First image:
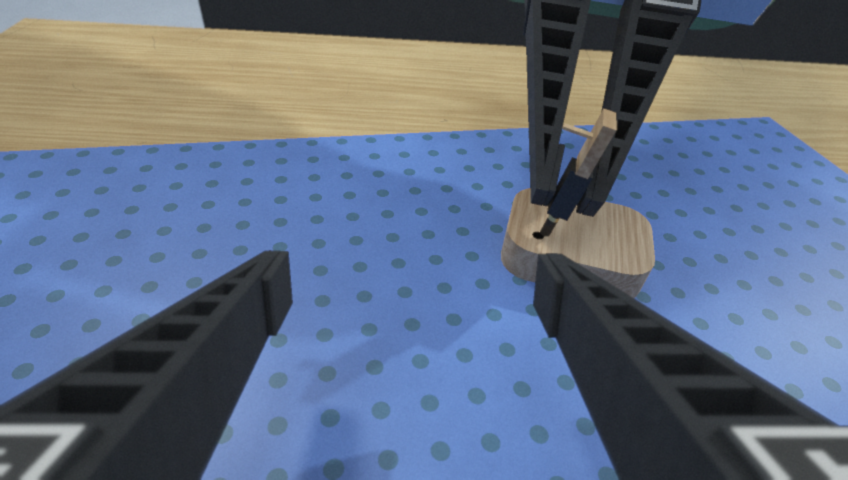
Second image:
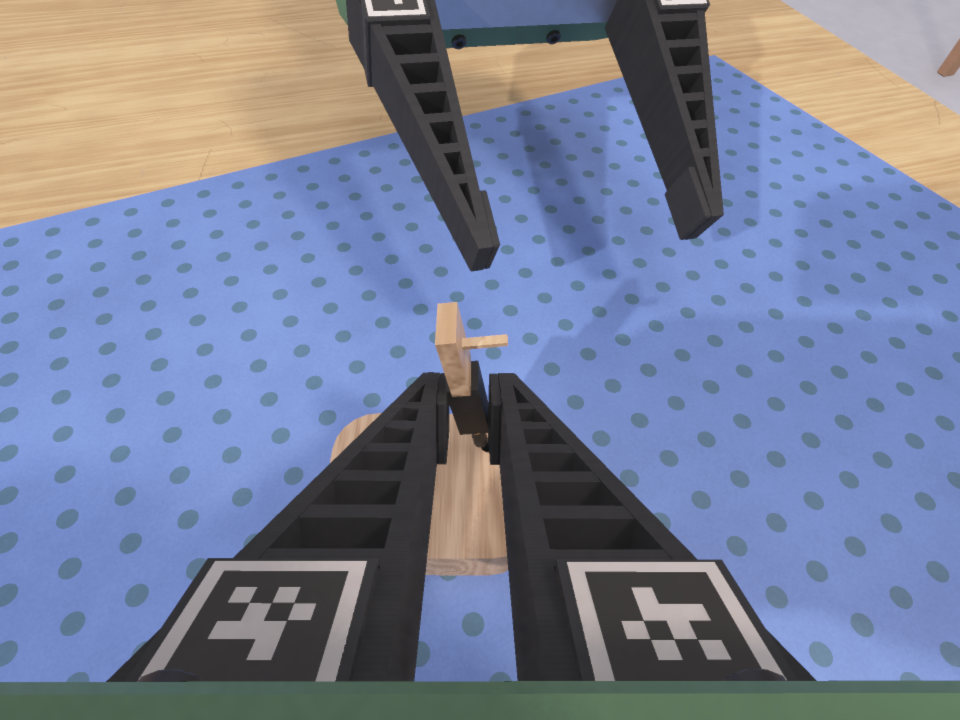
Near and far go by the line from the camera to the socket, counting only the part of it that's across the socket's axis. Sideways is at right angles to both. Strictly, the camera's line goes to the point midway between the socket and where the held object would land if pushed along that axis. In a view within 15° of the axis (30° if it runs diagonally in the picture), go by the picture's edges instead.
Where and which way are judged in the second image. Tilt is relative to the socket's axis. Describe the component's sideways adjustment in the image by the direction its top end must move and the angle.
Right, 9°

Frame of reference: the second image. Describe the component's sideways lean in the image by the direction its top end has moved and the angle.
Left, 9°

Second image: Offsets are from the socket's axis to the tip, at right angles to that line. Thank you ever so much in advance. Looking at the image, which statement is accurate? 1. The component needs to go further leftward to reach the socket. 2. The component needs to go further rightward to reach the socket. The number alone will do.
2

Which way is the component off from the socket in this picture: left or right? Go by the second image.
left

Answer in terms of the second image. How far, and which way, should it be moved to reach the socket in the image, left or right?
1.9 mm right
